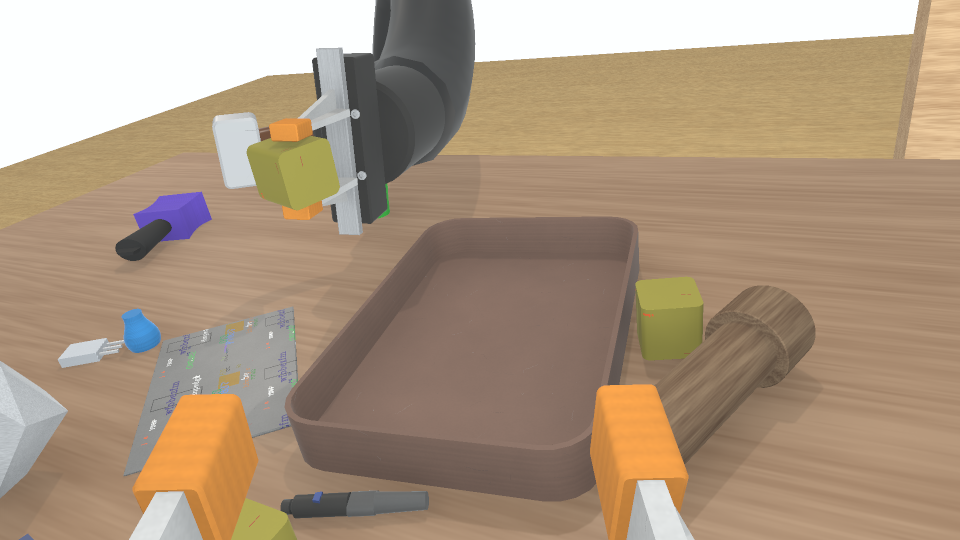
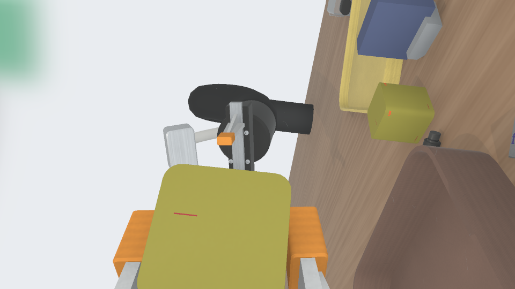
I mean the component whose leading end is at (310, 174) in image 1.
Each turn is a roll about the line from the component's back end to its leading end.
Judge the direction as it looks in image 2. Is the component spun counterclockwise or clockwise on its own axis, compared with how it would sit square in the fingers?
Clockwise
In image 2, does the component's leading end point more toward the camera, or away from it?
Away
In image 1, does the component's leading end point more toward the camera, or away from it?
Toward
